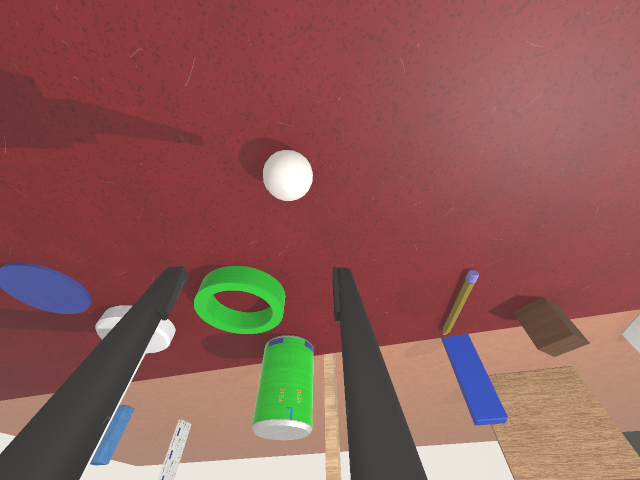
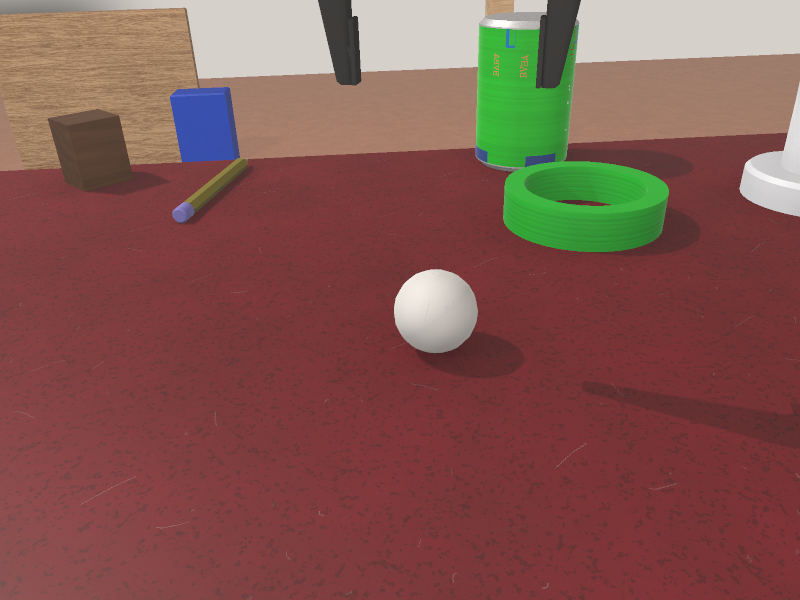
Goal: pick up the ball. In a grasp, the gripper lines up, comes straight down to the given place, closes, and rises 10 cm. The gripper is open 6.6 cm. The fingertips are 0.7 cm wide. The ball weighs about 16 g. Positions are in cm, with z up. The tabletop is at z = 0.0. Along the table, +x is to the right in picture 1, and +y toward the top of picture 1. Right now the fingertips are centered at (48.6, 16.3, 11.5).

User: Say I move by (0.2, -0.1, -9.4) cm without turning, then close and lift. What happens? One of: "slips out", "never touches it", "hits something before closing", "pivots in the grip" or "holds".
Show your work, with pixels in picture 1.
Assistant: Open fingertips: (240, 177) and (330, 178)
Their height above the table: 2.1 cm
Way in: clear.
The fingers overlap it by 1.5 cm from their tips.
Width at the pads: 3.5 cm
Once gripped, the pads press on it about 10° from head-on.
Weight: about 16 g
Center of mass: (288, 176), 0.0 cm horizontally from the middle of where it's gripped
The pads can hold that.
Answer: holds
